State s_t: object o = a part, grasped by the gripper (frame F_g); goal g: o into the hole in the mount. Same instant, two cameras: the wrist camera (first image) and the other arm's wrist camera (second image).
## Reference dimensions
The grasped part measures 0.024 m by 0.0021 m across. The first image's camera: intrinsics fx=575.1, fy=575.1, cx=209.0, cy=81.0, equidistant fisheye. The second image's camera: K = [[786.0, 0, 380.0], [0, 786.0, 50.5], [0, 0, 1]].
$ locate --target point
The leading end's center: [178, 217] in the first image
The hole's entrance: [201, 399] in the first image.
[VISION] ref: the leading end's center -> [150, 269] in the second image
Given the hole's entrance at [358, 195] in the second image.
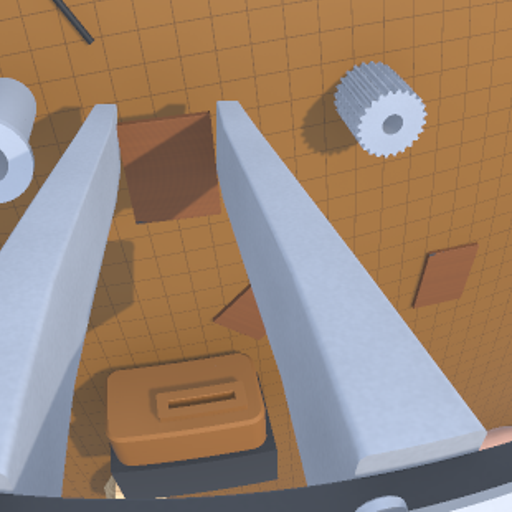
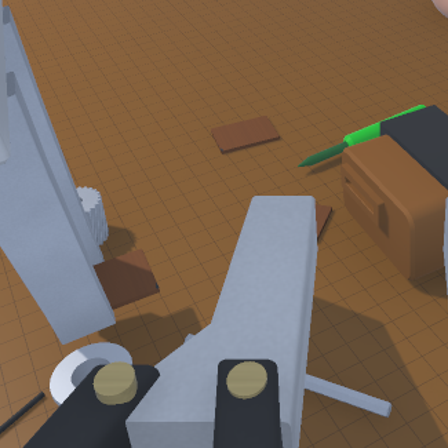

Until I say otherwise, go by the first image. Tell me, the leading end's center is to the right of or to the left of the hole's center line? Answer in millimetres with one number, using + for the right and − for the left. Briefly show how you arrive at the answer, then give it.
Leading end at [178, 217], hole at [201, 399]
Gap along the axis ≈ 89.4 mm
Pushed straight in, it lands at [209, 393]
Its miss has a component of 9.5 px to the right
Scale that way ≈ 2.65 px/mm
Offset = 9.5 / 2.65 = 3.6 mm
=> 3.6

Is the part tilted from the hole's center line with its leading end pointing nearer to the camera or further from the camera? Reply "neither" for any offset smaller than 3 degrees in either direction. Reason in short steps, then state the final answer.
Leading end at [178, 217]
30 mm back along its center line: [163, 125]
If it were straight, that would be at [163, 125]
The difference has a component of 0.0 px nearer to the camera
At about 1.94 px/mm, that's 0.0 / 1.94 = 0.0 mm
Its tail end leans asin(0.0 / 30) = 0° that way
=> neither

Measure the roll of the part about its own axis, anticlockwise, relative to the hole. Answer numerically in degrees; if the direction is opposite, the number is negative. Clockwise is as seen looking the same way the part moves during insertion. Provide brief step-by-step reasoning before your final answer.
Across its leading end, its midline runs from [136, 222] to [221, 212]
Matched to the hole, that would run from [136, 223] to [221, 210]
So it's rolled about 3° clockwise
=> -3
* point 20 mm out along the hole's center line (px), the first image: [195, 370]
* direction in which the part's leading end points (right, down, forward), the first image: [0.10, 0.90, 0.43]
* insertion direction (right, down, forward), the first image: [0.10, 0.90, 0.43]
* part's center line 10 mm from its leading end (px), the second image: [124, 279]
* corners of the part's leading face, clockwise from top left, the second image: [141, 248], [159, 288], [160, 292], [142, 252]
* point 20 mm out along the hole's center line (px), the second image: [317, 210]
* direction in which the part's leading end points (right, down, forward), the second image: [0.87, -0.24, 0.44]
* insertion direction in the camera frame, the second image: [0.87, -0.24, 0.44]
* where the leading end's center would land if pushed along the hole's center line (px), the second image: [355, 195]

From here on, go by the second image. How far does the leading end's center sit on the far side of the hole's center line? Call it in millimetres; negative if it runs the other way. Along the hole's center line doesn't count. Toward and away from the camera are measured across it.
4.2

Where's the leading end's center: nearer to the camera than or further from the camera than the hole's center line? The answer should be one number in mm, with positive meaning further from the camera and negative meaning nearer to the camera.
4.2
